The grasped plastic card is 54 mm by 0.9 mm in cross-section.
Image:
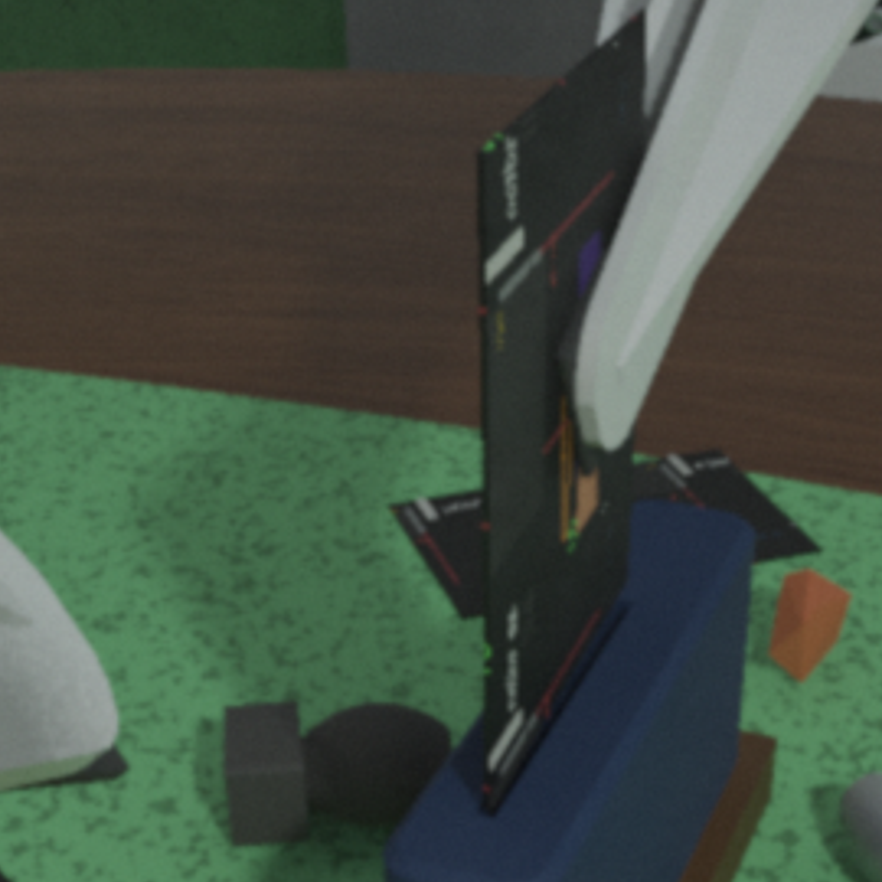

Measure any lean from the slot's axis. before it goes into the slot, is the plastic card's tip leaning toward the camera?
no

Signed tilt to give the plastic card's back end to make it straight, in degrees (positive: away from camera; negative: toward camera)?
+5°

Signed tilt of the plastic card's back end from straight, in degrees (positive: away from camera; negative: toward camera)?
-5°
